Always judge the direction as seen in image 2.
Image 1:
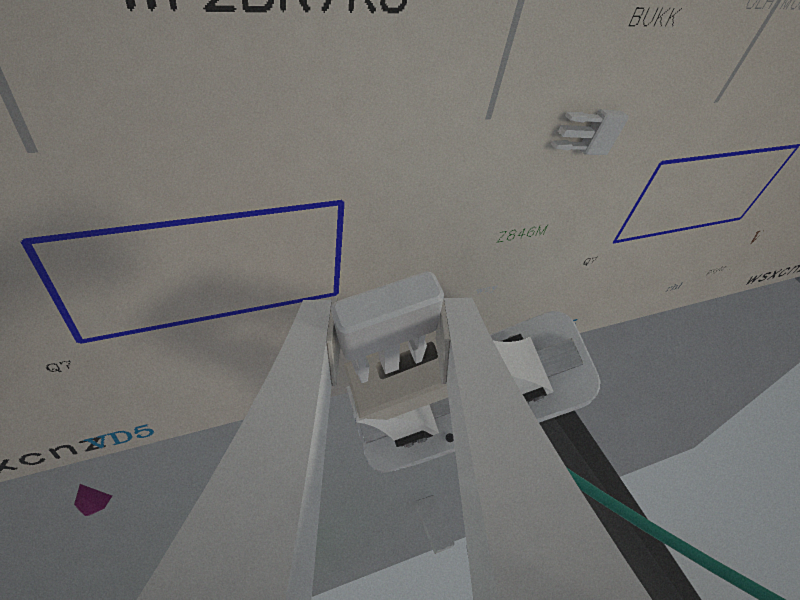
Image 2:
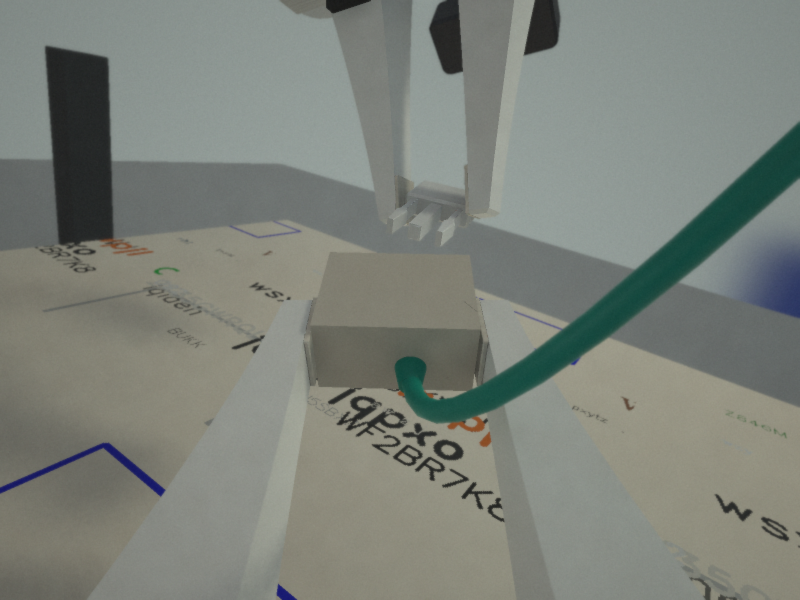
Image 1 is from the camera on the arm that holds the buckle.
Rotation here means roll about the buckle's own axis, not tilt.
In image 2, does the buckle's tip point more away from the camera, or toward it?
toward

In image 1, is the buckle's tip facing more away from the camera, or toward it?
away

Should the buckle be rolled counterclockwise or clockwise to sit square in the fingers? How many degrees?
counterclockwise, 20 deg
